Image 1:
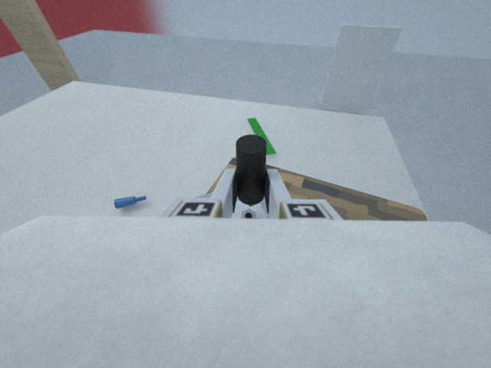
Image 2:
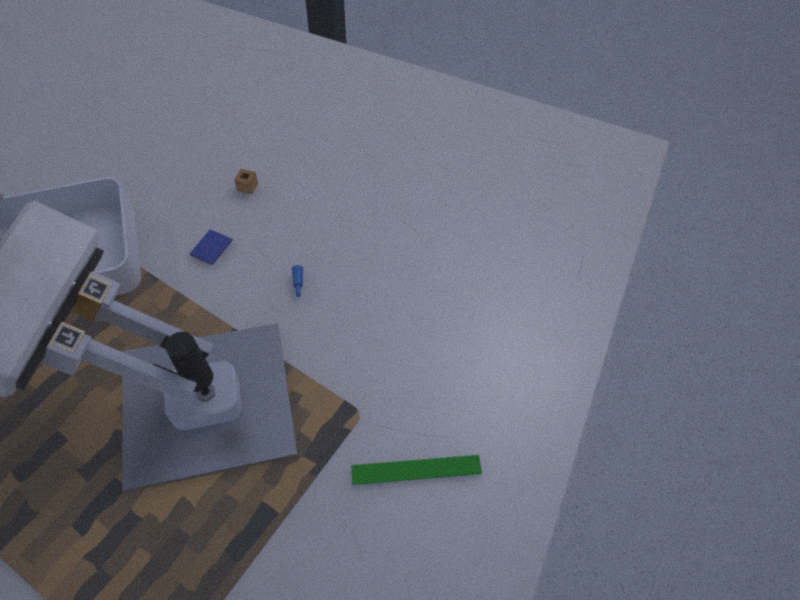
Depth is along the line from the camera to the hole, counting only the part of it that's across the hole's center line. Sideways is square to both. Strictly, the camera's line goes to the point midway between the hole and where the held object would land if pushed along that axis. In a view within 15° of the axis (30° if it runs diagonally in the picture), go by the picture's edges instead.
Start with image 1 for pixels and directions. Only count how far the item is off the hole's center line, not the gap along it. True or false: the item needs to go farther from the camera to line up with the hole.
False
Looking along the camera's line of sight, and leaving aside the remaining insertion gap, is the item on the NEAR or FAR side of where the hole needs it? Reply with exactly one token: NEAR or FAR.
FAR
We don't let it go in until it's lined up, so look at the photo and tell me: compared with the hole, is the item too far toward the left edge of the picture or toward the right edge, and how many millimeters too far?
Toward the right edge, 2 mm
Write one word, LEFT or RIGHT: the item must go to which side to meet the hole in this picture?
LEFT
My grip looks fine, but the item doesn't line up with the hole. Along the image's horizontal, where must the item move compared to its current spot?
To the left of it.
